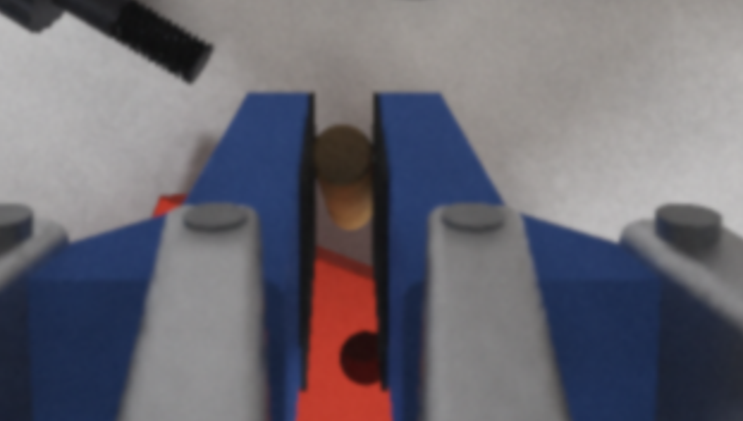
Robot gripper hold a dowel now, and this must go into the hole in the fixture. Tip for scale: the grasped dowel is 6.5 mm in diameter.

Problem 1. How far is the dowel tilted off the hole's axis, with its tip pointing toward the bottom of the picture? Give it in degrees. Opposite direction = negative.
8
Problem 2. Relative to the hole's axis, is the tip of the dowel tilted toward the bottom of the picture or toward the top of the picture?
down
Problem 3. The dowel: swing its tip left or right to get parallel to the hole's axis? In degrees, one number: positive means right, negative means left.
-1
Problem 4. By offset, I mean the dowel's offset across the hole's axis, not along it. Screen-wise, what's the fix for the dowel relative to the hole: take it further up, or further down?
Take it further down on the screen.
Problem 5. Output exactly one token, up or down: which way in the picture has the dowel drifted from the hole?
up
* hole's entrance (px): x=365, y=358
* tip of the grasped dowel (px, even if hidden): x=349, y=206
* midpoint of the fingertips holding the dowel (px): x=344, y=174
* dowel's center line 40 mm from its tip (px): x=343, y=161
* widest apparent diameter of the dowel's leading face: 40 px
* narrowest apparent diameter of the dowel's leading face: 39 px
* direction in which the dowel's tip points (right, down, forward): [0.02, 0.32, 0.95]
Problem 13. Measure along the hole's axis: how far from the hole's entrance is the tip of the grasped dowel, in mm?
Can't tell exactly from nearly end-on: about 0 to 15 mm. A side view would help.
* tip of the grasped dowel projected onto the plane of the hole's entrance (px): x=349, y=206
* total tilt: 8°
